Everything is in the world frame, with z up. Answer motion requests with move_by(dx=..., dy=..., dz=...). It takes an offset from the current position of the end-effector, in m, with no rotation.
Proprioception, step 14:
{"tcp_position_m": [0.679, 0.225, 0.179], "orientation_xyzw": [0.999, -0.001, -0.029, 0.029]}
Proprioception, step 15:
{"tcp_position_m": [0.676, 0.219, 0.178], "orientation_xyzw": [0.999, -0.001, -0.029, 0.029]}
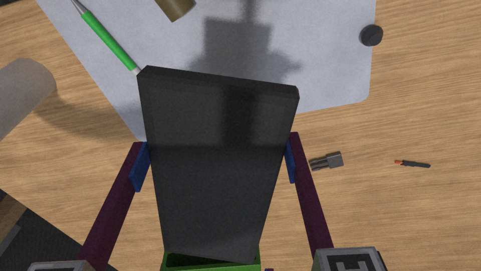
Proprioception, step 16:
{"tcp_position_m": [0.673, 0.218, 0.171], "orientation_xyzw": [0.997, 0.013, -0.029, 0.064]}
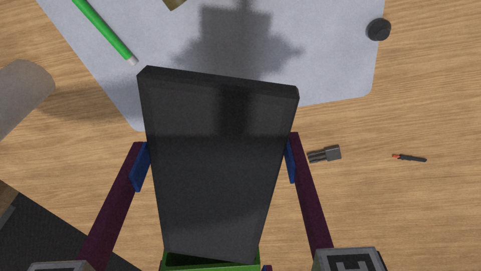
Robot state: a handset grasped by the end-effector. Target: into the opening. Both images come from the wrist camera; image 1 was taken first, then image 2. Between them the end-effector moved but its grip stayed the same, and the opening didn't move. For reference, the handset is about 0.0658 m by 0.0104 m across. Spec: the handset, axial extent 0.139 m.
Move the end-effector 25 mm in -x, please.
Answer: move_by(dx=-0.025, dy=0.000, dz=0.000)

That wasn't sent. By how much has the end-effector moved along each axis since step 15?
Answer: [-0.003, -0.001, -0.007]
